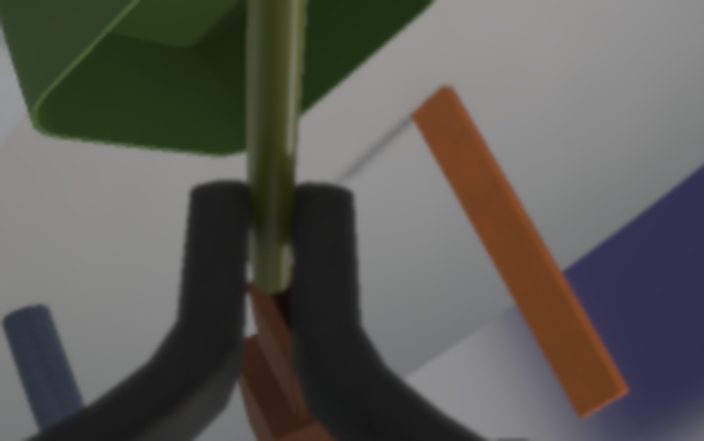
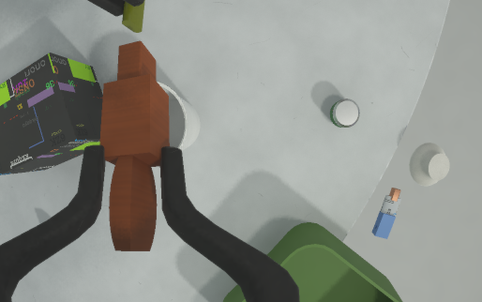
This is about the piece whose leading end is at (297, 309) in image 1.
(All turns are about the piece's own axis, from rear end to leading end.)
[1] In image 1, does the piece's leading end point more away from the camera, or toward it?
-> toward
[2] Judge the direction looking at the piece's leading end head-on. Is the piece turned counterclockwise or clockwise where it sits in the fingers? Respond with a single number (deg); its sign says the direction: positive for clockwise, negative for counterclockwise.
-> 25
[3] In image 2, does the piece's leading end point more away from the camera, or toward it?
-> away
